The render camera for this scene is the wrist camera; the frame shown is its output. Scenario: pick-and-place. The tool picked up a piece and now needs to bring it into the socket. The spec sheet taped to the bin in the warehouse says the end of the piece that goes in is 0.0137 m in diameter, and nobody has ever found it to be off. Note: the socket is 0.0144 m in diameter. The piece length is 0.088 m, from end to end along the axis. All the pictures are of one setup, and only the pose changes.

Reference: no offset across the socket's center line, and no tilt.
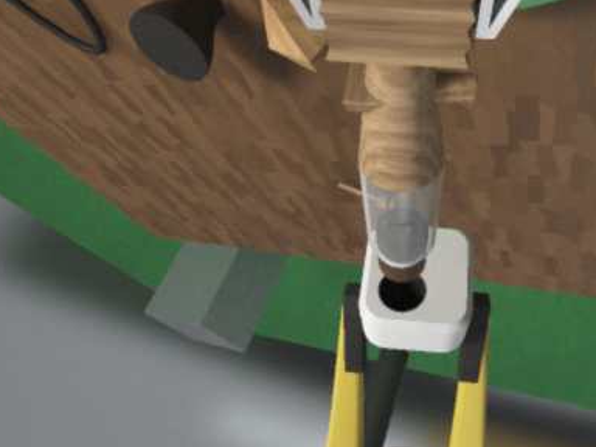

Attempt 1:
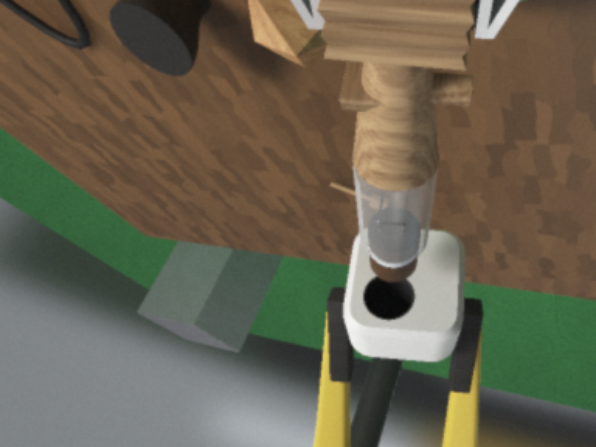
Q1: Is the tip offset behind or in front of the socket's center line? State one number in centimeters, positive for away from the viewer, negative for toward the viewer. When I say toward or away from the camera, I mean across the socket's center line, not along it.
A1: 0.54
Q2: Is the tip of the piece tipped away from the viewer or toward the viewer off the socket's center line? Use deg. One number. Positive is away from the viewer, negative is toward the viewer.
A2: 0
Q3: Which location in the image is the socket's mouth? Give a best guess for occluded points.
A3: [389, 295]

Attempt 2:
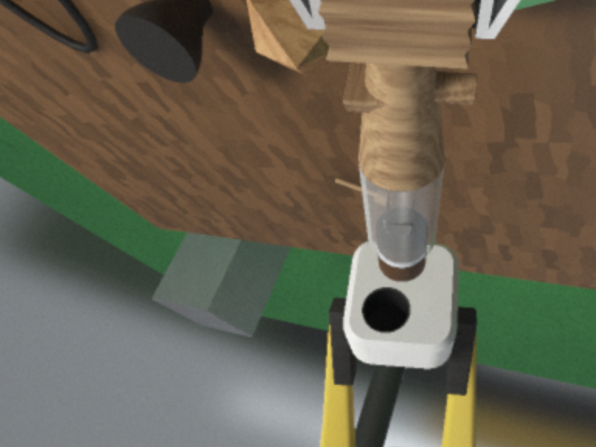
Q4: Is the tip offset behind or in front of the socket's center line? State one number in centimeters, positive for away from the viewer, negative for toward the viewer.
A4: 0.62
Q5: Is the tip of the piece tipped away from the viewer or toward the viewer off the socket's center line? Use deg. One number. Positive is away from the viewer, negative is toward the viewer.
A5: -2
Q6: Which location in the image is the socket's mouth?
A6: [386, 309]

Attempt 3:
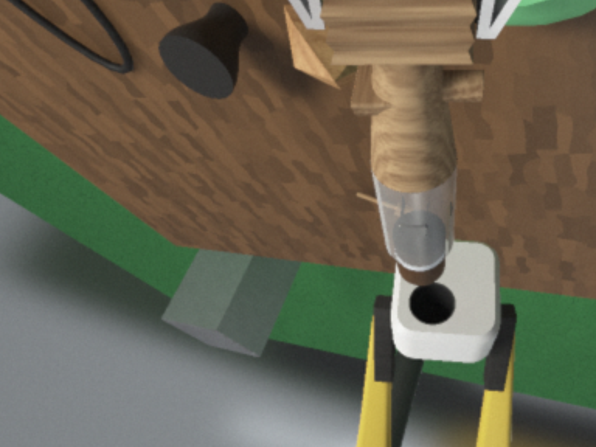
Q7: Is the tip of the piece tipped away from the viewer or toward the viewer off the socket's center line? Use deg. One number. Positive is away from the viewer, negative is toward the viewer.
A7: 0
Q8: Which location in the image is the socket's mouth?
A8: [432, 302]

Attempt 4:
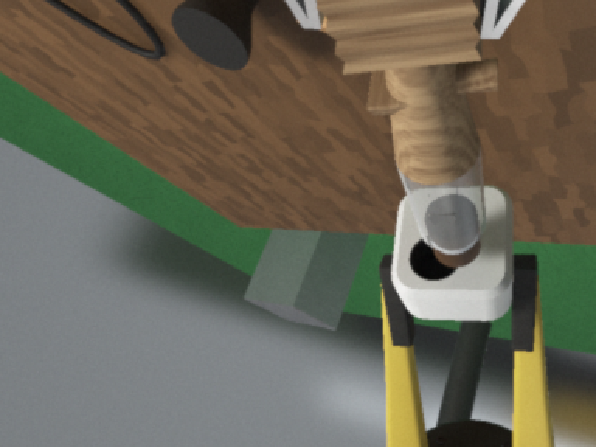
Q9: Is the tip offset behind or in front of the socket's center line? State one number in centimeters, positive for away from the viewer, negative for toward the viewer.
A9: -0.15
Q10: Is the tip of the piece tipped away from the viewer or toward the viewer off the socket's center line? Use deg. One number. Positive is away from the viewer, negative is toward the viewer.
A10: 0
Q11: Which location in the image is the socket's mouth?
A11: [434, 257]

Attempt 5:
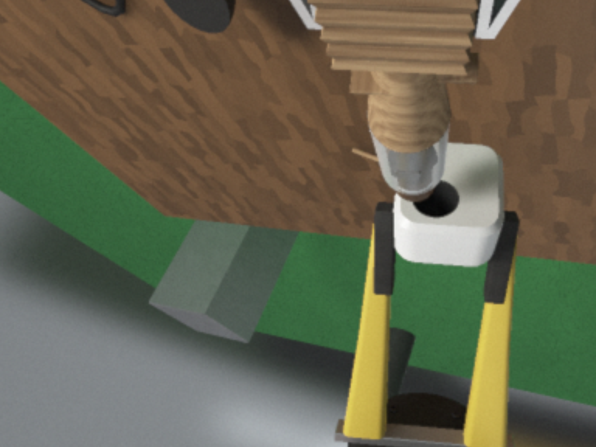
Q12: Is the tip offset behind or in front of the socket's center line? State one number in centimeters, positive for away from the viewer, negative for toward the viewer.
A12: -0.32
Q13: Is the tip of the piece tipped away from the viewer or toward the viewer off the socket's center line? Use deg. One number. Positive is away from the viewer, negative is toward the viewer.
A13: 21
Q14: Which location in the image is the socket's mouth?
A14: [435, 198]

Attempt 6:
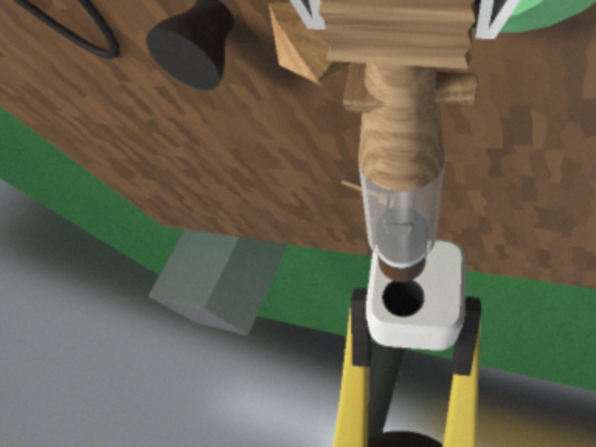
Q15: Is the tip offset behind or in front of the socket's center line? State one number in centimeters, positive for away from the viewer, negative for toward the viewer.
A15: -0.53
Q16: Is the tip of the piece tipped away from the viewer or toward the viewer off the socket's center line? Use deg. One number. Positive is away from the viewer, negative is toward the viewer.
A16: -2
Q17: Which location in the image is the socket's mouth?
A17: [403, 297]

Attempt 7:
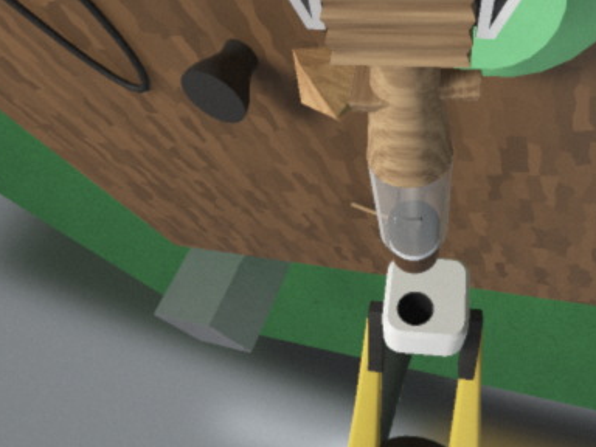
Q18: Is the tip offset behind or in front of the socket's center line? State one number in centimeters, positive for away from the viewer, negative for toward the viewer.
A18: -1.04
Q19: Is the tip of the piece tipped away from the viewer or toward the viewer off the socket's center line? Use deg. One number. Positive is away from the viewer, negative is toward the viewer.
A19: 2
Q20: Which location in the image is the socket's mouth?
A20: [415, 308]
